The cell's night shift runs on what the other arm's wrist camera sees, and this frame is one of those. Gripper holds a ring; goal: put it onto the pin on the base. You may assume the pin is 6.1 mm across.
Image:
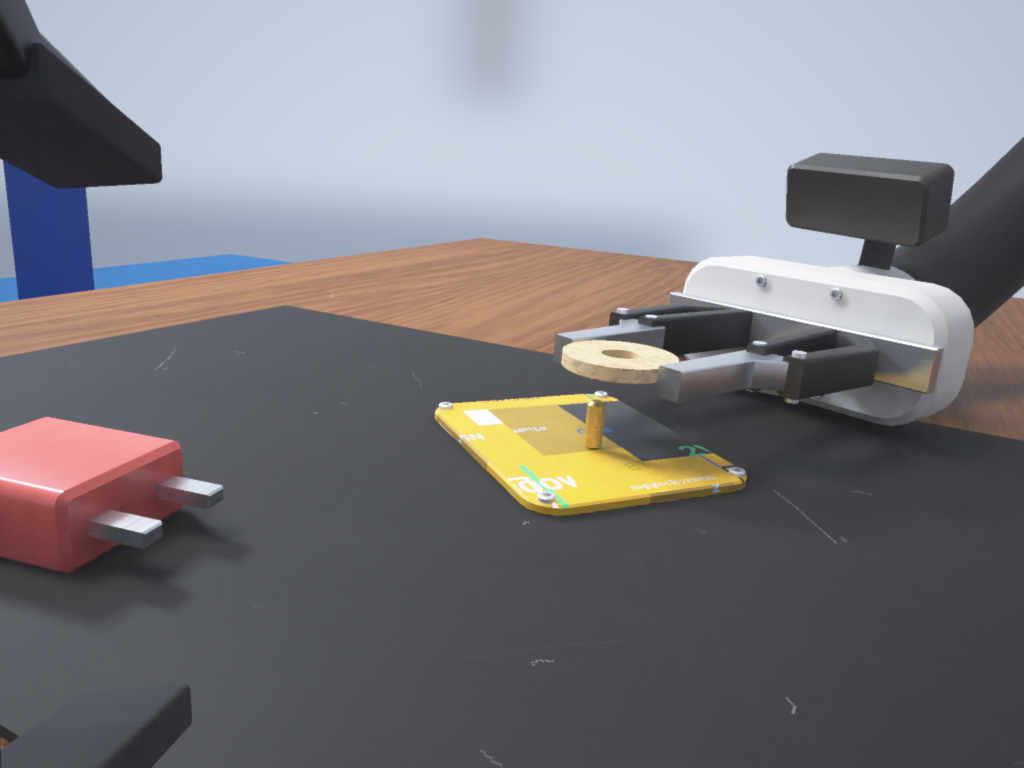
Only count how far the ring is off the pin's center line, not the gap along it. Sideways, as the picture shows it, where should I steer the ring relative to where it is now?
Further left

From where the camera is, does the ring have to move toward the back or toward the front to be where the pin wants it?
front
